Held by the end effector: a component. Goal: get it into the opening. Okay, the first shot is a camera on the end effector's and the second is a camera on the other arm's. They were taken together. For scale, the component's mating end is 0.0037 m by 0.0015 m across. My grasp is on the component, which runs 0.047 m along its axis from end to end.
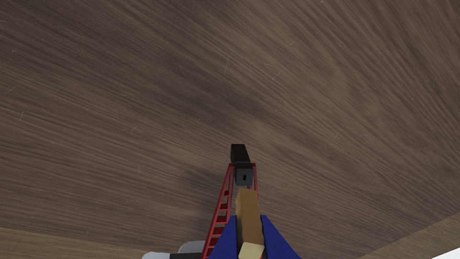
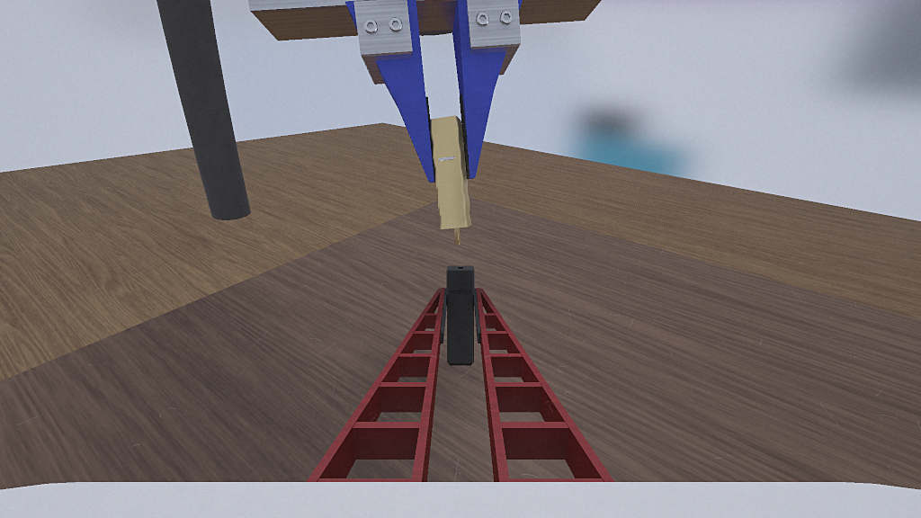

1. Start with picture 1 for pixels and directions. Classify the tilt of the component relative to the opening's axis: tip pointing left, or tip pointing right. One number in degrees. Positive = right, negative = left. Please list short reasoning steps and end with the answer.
Tip at (245, 189)
30 mm back along its center line: (248, 224)
If it were straight, that would be at (254, 223)
The difference has a component of 5.7 px left
At about 1.93 px/mm, that's 5.7 / 1.93 = 3.0 mm
Its tail end leans asin(3.0 / 30) = 6° that way, so its tip points right
Answer: +6
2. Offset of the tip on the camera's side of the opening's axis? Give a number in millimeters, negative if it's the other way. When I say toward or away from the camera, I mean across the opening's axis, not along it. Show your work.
Picture 1: tip at (245, 189), opening at (244, 177)
Picture 2: tip at (458, 244), opening at (460, 267)
Let g be the gap along the axis, d the offset away from picture 1's camera, and s the offset to the right in picture 1
s ≈ -1.7 mm
In picture 1 it looks 7.3 mm out along the axis: 0.55 g + 0.83 d + 0.01 s = 7.3
In picture 2 it looks 9.3 mm out along the axis: 0.99 g - 0.15 d + 0.05 s = 9.3
Solving: g = 9.8 mm, d = 2.3 mm
Answer: -2.3
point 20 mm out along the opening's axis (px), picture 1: (249, 196)
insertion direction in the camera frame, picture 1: [-0.10, -0.37, 0.92]
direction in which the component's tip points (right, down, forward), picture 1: [0.00, -0.39, 0.92]
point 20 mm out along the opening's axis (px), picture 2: (460, 218)
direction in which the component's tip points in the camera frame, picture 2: [0.10, 0.98, 0.15]
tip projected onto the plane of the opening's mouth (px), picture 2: (458, 268)
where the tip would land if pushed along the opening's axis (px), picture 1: (243, 180)
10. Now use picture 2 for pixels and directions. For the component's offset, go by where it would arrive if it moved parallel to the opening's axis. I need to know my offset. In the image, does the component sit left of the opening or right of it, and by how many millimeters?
Left of it, 0.9 mm
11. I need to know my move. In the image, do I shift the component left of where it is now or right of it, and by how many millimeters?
Right of it, 0.9 mm
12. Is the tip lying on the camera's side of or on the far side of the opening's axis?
camera's side
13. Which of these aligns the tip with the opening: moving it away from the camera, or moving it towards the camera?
away
